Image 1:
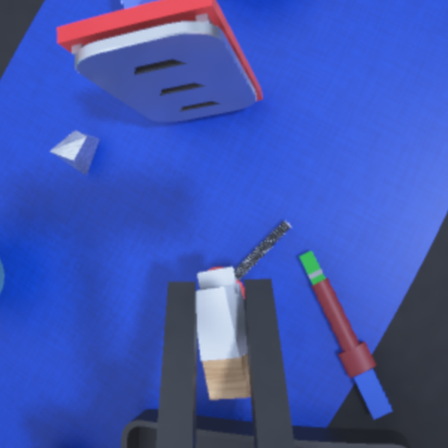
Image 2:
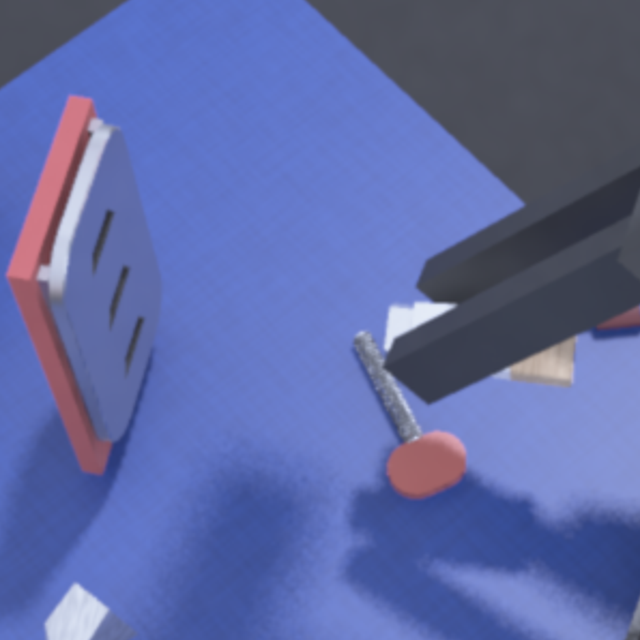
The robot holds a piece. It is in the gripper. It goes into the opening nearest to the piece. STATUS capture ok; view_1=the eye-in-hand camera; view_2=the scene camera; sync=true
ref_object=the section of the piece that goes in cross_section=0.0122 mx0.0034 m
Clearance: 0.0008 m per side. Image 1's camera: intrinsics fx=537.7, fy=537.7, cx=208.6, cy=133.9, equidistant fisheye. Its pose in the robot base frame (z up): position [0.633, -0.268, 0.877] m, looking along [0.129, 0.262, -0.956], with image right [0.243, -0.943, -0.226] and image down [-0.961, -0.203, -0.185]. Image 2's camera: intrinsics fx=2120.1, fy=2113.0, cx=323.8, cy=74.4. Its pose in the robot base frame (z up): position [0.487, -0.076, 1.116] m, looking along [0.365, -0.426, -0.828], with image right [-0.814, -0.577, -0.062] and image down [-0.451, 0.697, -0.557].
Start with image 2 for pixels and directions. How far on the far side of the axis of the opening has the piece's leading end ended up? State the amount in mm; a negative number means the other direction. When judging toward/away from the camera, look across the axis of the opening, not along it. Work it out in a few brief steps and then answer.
Image 2: tip at (387, 329), opening at (118, 293)
Image 1: tip at (212, 270), opening at (180, 88)
Let g be the gap along the axis, d the offset away from image 2's camera, and s the offset downward in image 2
s ≈ -2.3 mm
In image 2 it looks 56.8 mm out along the axis: 0.97 g + 0.25 d = 56.8
In image 1 it looks 2.6 mm across the axis (right is positive): 0.64 d - 0.77 s = 2.6
Solving: g = 58.2 mm, d = 1.3 mm
Answer: 1.3

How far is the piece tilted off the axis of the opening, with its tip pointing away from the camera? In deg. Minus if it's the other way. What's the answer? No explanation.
-1

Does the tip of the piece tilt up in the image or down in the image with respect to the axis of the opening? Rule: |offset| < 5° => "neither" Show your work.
Tip at (387, 329)
30 mm back along its center line: (530, 346)
If it were straight, that would be at (529, 354)
The difference has a component of 8.3 px up in the image
At about 4.84 px/mm, that's 8.3 / 4.84 = 1.7 mm
Its rear end leans asin(1.7 / 30) = 3° that way, so its tip points down in the image
Answer: neither

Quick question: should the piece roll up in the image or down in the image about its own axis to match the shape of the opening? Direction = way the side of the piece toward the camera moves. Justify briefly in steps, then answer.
Across its tip, its midline runs from (384, 356) to (391, 303)
Matched to the opening, that would run from (383, 353) to (391, 306)
So it's rolled about 17° down in the image
Answer: up

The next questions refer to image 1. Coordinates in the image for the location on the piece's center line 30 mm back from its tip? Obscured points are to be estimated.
(231, 365)

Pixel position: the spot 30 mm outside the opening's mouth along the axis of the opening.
(192, 180)

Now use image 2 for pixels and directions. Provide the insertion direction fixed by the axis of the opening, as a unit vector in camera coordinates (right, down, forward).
[-0.97, -0.15, 0.18]

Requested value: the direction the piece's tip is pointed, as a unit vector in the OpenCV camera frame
[-0.98, -0.10, 0.15]

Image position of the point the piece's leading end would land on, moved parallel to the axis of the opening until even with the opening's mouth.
(121, 282)

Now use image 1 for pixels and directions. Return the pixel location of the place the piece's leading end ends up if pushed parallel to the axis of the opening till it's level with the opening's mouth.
(188, 87)
